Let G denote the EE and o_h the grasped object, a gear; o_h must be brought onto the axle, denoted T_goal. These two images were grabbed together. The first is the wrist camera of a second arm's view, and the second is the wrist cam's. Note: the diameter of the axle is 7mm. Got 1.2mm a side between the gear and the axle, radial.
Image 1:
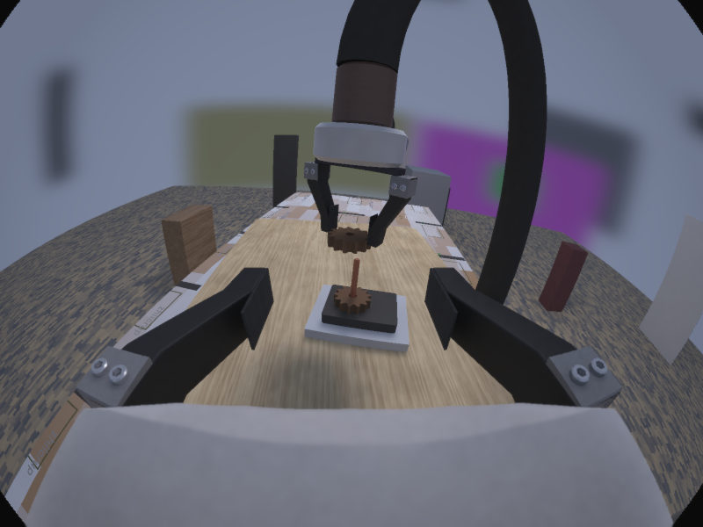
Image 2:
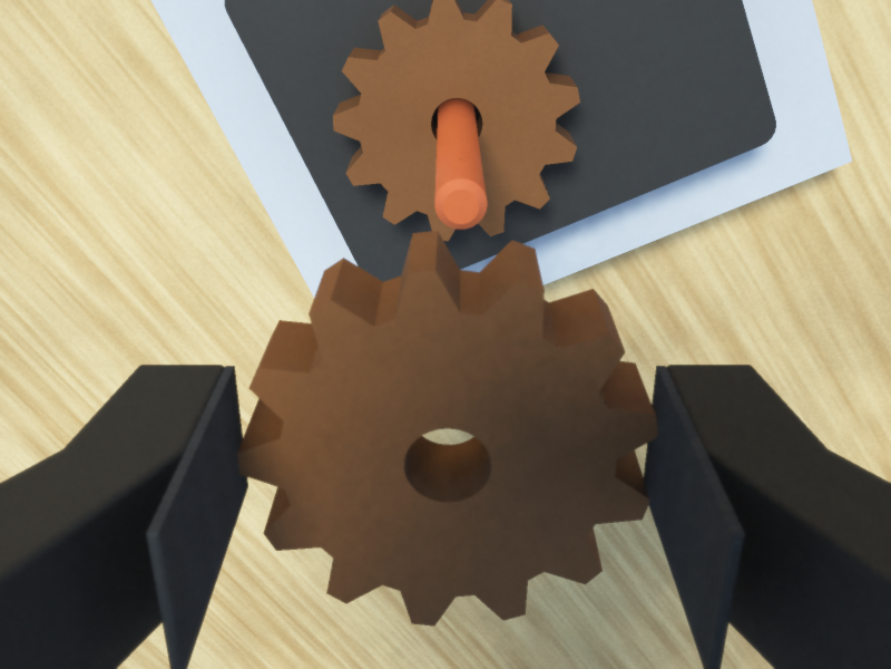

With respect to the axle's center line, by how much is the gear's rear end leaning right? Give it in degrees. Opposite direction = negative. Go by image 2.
-1
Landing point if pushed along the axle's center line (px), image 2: (448, 329)
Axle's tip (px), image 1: (357, 259)
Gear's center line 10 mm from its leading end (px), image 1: (349, 235)
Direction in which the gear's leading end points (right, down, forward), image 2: [0.01, -0.43, 0.90]
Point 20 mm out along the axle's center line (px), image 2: (463, 261)
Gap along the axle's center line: 23 mm
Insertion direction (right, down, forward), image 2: [0.00, -0.43, 0.90]
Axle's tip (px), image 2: (461, 206)
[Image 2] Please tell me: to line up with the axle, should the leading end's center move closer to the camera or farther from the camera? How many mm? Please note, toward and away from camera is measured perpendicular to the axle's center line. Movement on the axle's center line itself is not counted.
Closer, 18 mm
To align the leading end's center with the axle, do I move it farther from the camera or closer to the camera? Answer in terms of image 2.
Closer
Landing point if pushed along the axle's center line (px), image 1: (347, 264)
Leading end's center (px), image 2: (448, 411)
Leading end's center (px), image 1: (349, 244)
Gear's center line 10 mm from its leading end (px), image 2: (447, 458)
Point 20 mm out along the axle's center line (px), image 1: (358, 242)
